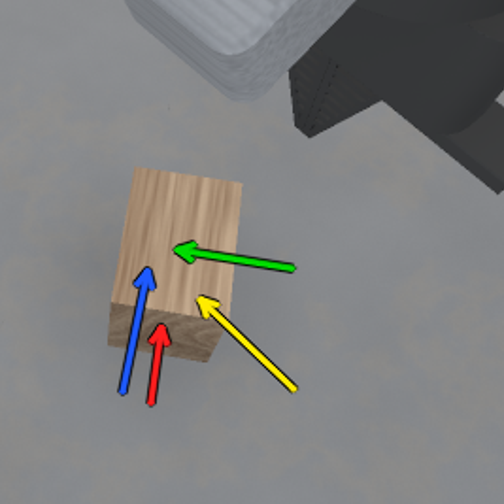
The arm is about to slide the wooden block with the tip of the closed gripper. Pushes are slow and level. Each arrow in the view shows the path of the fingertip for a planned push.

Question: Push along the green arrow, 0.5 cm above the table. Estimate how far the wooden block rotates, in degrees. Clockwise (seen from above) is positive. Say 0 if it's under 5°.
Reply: -49

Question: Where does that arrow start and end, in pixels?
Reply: From [292, 268] to [177, 249]
